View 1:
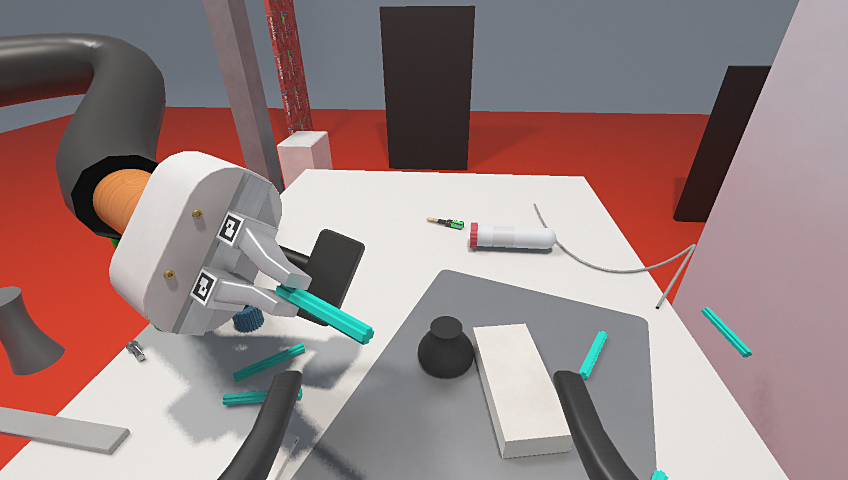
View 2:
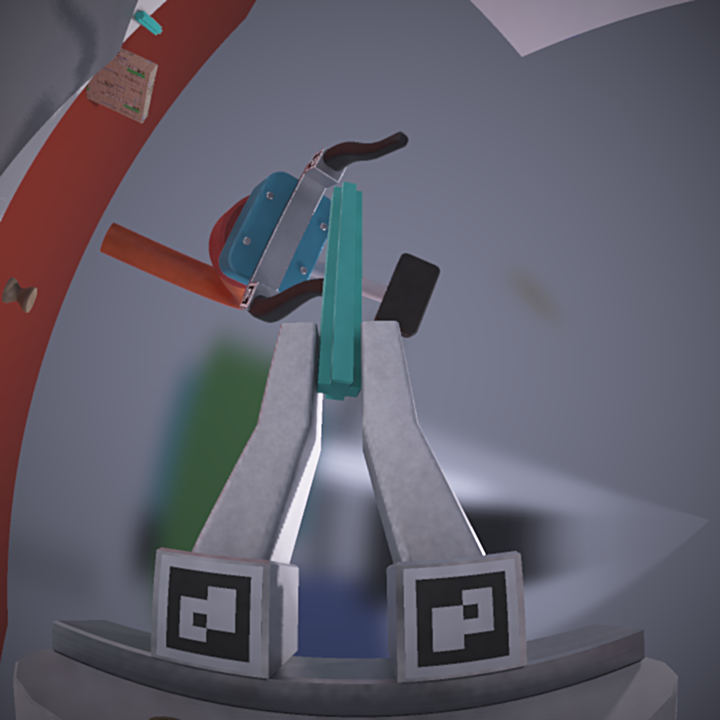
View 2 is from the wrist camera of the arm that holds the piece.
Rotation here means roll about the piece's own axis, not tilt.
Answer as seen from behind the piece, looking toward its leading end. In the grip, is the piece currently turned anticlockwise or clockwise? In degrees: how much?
15° clockwise
